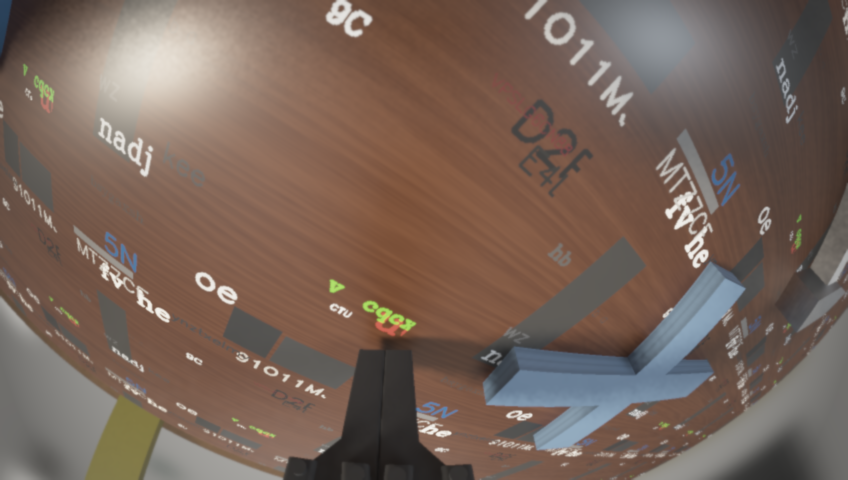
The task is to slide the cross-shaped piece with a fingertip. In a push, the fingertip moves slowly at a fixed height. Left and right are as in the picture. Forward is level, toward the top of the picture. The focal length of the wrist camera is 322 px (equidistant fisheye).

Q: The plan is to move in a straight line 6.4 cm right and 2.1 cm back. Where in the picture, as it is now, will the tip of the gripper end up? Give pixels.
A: (547, 383)

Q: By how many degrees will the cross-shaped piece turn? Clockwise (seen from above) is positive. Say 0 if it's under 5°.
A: 0
